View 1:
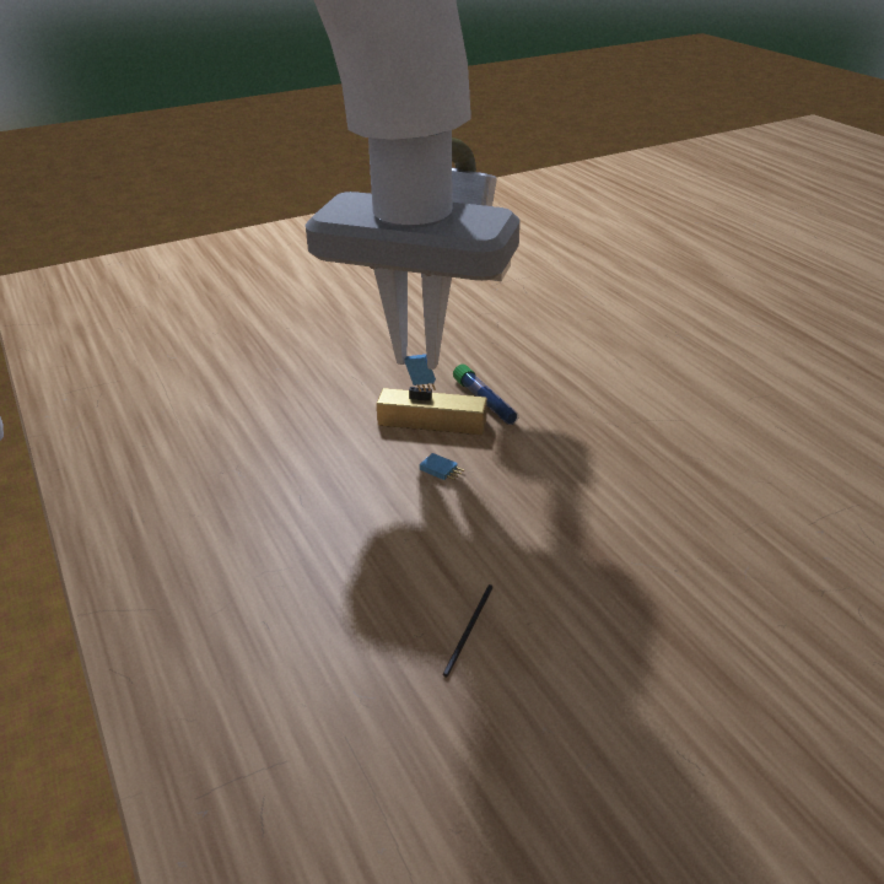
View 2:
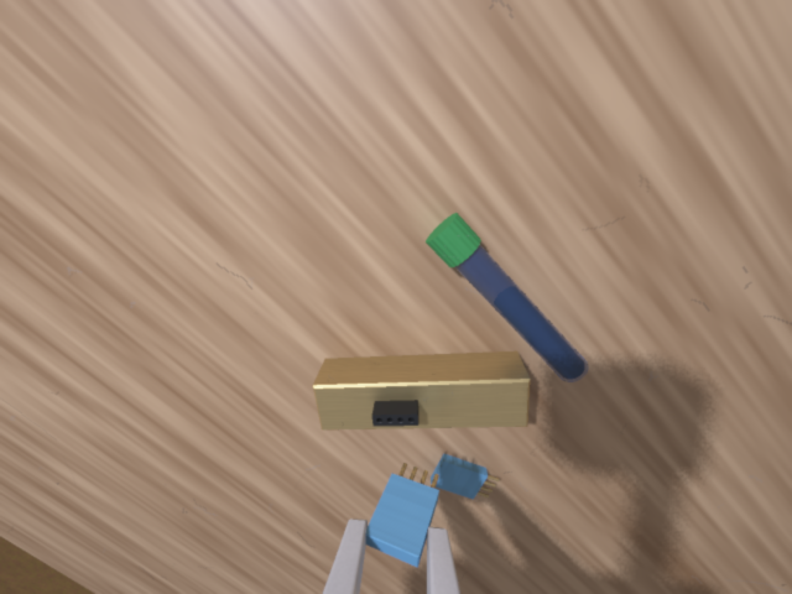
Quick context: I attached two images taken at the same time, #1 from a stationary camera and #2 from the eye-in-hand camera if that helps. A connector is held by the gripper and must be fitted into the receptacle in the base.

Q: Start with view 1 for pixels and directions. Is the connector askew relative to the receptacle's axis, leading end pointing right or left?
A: right

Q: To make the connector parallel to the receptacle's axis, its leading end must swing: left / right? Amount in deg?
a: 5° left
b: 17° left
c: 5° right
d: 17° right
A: b

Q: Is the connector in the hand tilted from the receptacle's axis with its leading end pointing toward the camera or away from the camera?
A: toward

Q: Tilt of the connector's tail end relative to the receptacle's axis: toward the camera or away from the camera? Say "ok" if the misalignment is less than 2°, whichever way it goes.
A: away

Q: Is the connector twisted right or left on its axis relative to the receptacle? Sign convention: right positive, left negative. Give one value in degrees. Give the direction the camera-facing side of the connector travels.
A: -8

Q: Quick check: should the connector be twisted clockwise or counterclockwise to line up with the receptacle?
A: counterclockwise

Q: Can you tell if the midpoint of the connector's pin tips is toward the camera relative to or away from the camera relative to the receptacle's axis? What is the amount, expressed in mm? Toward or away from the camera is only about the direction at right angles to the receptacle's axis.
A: toward, 14.2 mm

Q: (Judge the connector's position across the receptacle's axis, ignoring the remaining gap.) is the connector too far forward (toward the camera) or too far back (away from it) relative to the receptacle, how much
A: too far forward, 14.2 mm

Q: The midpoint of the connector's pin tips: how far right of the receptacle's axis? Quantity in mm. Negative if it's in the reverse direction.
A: 4.9

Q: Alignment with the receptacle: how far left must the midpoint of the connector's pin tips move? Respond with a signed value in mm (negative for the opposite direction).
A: 4.9

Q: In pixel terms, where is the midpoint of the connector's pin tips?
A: [427, 390]

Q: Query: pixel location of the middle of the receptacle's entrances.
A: [420, 389]

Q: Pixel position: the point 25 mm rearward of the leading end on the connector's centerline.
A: [415, 358]

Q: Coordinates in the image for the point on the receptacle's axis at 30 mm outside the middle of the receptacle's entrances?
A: [419, 351]

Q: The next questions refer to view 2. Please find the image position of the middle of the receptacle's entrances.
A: [395, 420]

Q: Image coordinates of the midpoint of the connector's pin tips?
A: [420, 469]

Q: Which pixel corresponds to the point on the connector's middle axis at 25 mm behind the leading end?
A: [392, 545]

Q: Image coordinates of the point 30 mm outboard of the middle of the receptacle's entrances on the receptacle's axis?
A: [386, 502]

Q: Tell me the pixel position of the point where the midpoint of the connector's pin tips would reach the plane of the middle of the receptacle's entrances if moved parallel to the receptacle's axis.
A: [421, 450]

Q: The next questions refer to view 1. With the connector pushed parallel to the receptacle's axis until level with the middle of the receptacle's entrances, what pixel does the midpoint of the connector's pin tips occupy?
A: [427, 400]

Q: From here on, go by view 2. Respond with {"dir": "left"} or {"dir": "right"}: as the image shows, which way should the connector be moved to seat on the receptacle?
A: {"dir": "left"}

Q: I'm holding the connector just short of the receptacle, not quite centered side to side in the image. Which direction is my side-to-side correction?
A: Leftward.
